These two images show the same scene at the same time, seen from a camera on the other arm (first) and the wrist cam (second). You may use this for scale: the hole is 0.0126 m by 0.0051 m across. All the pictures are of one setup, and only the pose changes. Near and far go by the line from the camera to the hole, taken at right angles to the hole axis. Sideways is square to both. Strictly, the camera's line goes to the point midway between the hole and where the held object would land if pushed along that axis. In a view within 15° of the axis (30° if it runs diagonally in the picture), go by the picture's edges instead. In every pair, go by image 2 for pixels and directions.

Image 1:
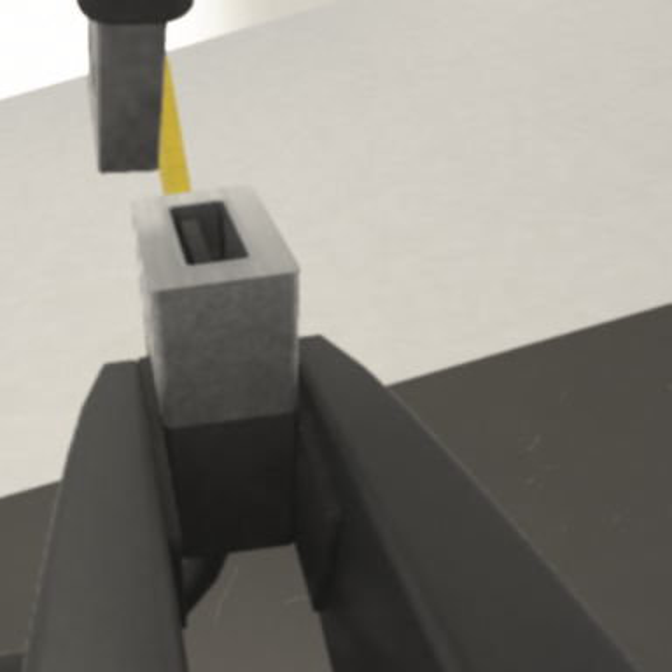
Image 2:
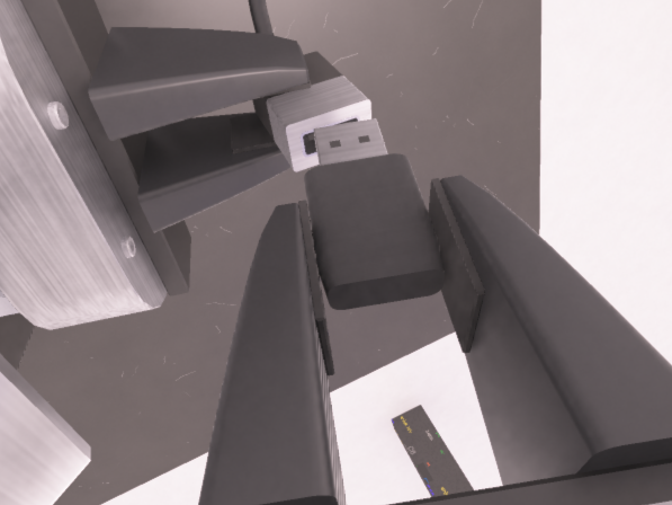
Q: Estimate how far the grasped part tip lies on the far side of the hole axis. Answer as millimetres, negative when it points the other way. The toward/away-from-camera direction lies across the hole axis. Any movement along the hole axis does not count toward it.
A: -5.6

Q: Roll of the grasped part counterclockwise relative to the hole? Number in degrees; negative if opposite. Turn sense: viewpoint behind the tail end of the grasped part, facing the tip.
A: 0

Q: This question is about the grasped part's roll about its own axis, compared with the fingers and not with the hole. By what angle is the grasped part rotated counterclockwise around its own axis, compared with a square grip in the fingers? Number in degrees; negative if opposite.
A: 0

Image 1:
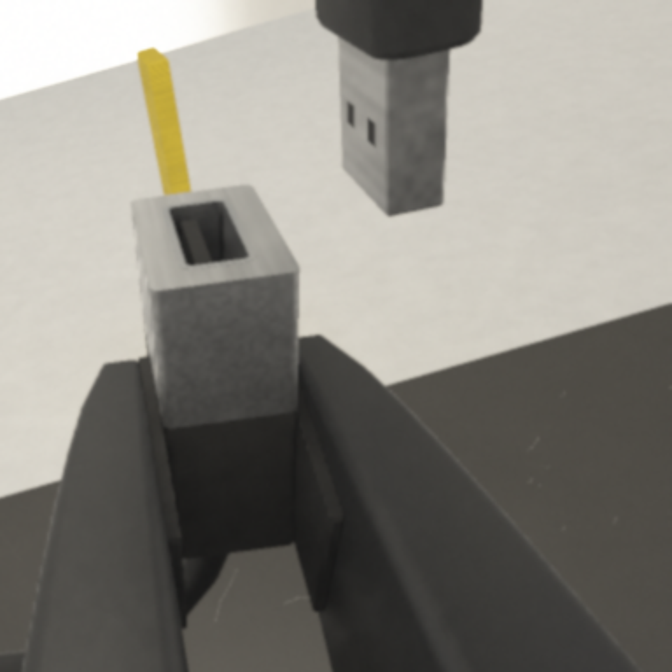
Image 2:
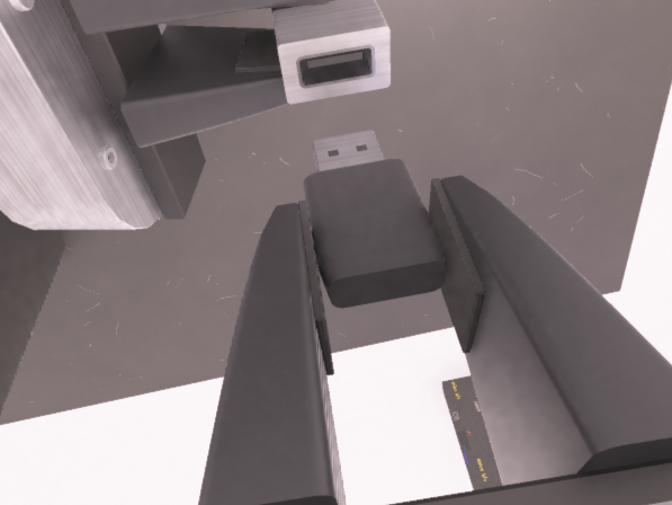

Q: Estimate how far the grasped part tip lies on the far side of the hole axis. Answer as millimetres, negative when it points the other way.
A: 15.1

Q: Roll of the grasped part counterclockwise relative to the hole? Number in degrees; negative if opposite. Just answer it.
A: 0

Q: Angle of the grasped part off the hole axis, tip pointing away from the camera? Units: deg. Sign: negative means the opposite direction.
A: 4

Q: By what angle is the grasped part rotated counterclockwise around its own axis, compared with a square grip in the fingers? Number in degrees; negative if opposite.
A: 0

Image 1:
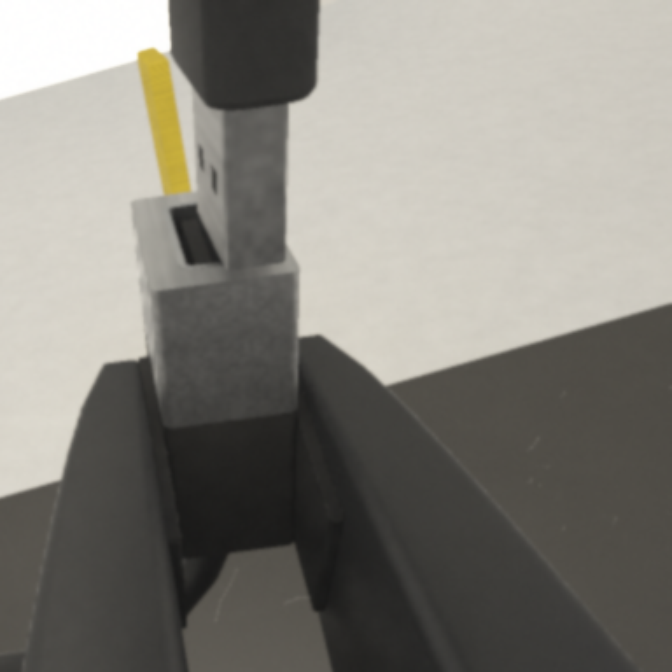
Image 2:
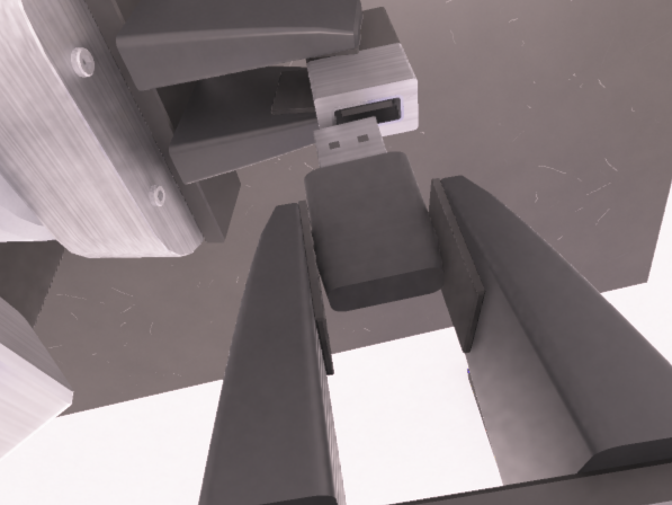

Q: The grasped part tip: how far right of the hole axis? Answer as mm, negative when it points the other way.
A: -5.0

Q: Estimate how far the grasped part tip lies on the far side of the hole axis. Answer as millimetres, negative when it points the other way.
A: 1.3

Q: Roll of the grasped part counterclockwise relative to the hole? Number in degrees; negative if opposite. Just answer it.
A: 2

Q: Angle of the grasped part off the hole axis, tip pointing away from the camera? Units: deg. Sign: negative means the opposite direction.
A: -1

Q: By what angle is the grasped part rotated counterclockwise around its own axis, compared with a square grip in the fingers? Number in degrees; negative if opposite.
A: 5

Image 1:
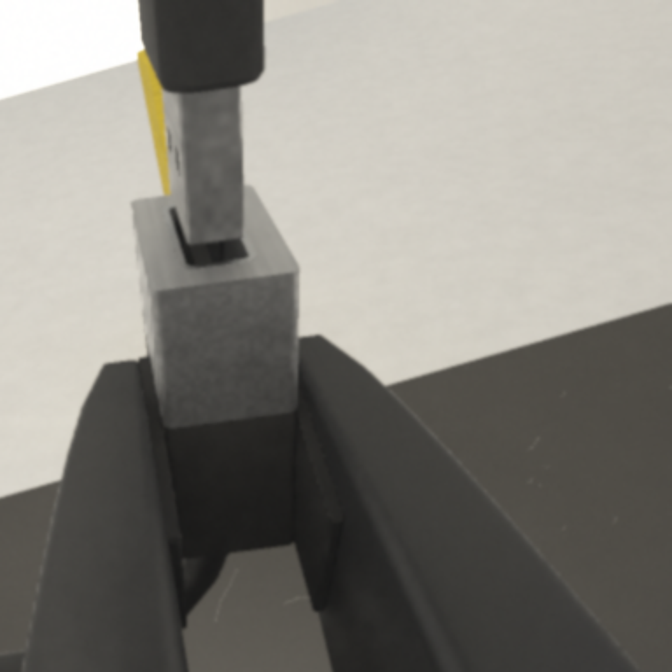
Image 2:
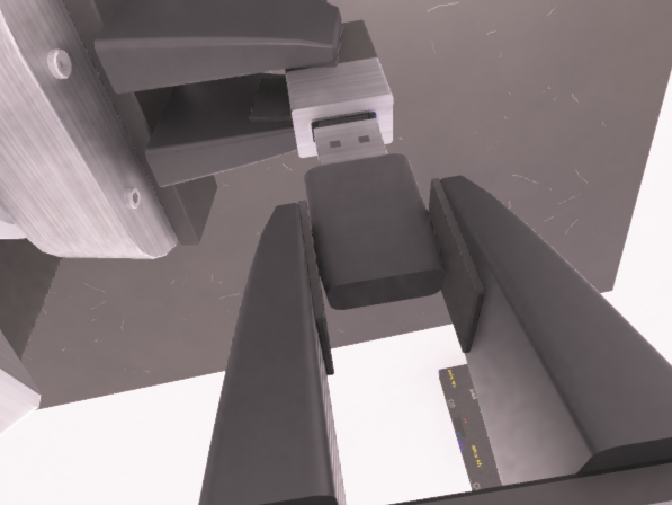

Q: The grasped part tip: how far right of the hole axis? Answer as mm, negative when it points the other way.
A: 0.0

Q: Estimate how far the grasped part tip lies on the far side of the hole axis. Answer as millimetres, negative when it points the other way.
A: 0.0

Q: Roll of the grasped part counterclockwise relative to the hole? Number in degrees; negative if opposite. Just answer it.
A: 0

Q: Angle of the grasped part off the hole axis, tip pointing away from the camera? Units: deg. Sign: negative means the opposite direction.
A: 0

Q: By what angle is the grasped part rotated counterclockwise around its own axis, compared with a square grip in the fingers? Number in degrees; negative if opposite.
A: 0
